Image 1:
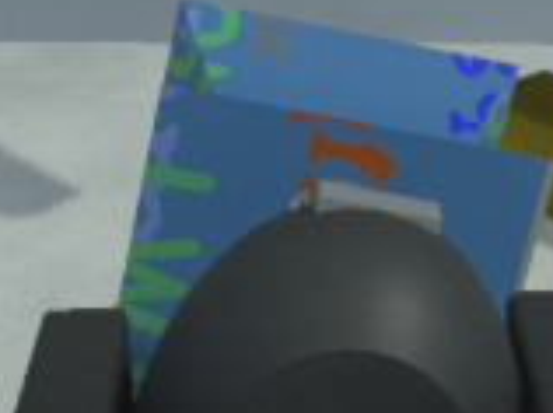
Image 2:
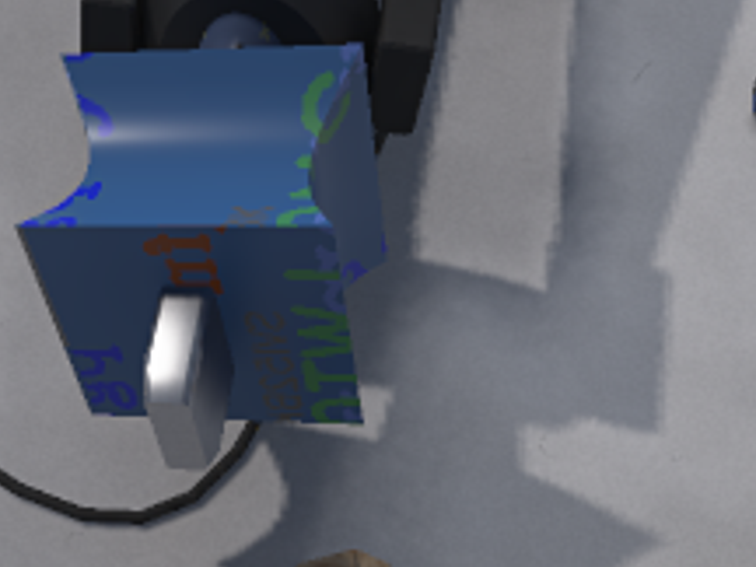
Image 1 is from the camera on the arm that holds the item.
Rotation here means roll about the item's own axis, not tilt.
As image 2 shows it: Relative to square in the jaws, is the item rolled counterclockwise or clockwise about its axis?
counterclockwise
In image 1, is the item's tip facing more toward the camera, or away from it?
away
